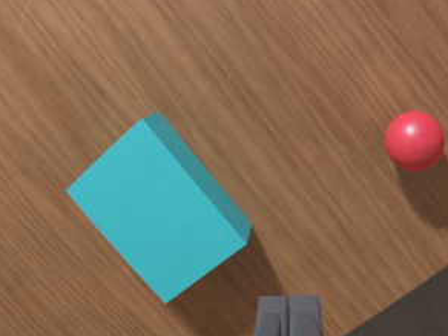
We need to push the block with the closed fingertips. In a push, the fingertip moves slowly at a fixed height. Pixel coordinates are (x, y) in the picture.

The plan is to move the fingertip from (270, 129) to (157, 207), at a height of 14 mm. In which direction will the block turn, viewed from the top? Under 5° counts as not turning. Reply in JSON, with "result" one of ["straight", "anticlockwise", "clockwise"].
{"result": "straight"}
